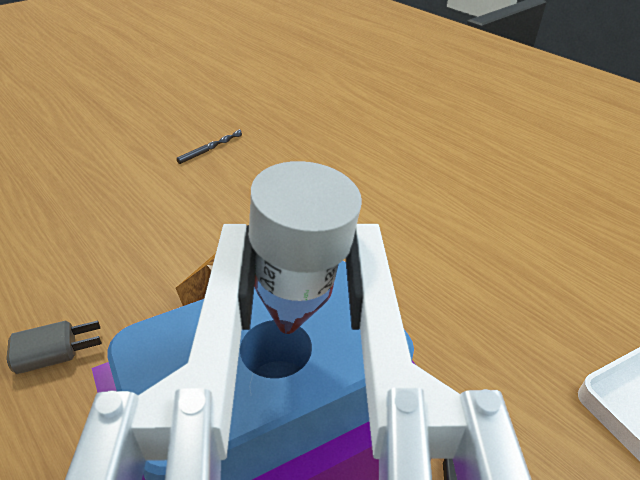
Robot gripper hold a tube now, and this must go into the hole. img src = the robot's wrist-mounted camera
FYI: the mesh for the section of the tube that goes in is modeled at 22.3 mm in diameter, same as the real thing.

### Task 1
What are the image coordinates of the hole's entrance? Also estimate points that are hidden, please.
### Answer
(276, 347)
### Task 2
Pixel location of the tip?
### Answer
(287, 326)
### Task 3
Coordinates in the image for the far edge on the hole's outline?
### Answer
(275, 319)
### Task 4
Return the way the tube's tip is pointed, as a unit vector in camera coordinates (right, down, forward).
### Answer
[-0.12, 0.72, 0.68]
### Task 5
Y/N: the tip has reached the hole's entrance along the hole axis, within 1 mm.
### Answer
No
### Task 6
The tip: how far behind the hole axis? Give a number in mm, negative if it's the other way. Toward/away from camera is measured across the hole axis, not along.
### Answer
1
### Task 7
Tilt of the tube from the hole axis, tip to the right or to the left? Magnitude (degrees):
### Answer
Left, 6.4°
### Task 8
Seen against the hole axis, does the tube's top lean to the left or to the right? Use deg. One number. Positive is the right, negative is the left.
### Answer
6.4
